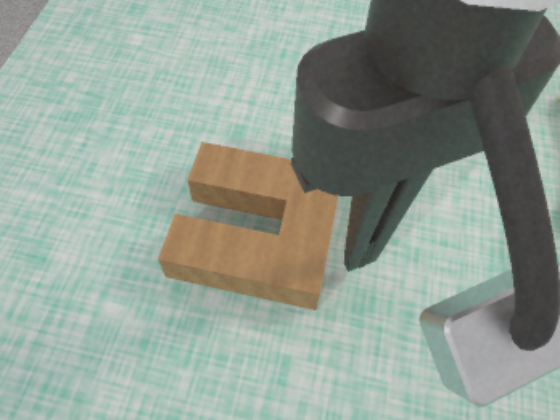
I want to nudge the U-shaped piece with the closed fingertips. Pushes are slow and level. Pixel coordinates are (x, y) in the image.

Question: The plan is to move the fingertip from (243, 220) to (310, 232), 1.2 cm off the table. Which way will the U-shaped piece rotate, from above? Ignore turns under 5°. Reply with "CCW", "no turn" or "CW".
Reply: no turn
